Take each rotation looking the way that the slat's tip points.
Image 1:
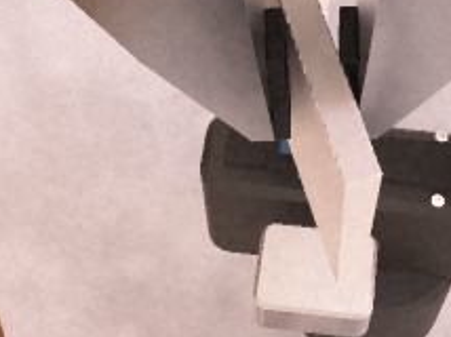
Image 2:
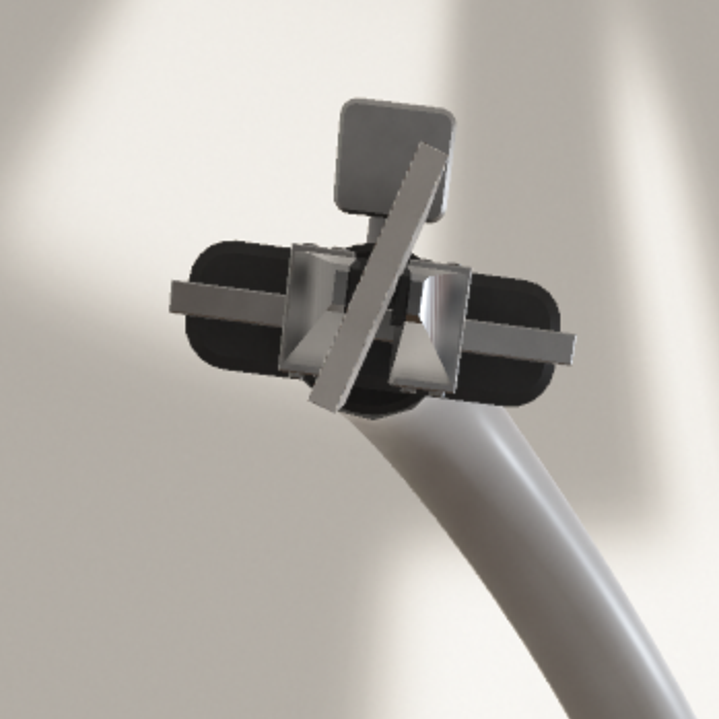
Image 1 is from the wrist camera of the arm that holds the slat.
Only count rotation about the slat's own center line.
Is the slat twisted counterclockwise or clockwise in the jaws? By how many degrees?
counterclockwise, 17.3 deg
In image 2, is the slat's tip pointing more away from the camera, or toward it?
toward
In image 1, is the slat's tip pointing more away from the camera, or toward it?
away
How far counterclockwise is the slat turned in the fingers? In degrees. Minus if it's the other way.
17.3
